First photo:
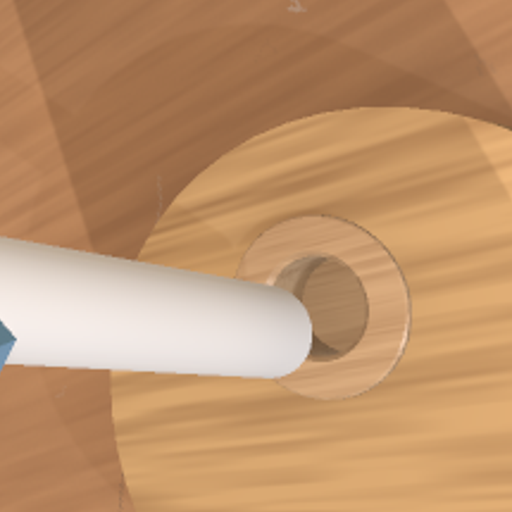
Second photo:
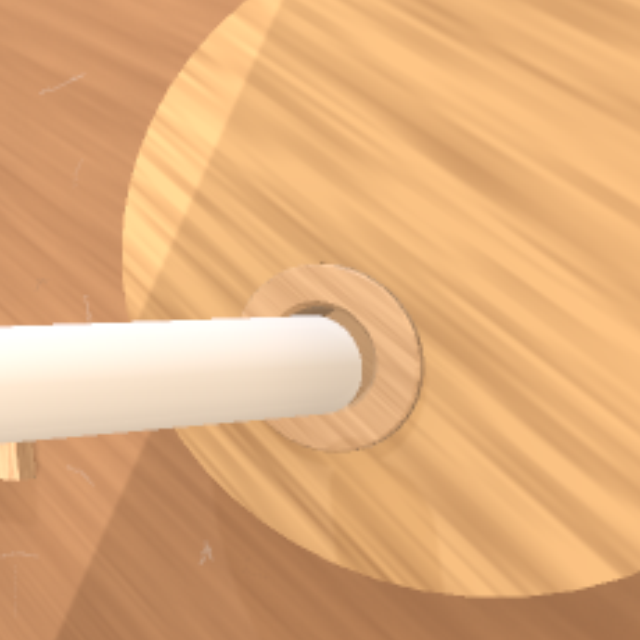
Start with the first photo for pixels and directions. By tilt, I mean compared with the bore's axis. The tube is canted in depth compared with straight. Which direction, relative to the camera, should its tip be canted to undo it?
Toward the camera

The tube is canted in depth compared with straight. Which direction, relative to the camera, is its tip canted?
Away from the camera

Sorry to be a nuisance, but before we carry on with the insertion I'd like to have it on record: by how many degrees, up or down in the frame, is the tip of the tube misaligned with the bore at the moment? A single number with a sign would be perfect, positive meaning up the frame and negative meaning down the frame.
-5°

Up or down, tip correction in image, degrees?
Up 5°

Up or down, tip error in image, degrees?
Down 5°

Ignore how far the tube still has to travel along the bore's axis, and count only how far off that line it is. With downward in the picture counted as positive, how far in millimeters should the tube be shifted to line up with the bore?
-4.2 mm

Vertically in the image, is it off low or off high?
Low

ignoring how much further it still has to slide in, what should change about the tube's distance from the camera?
make it closer
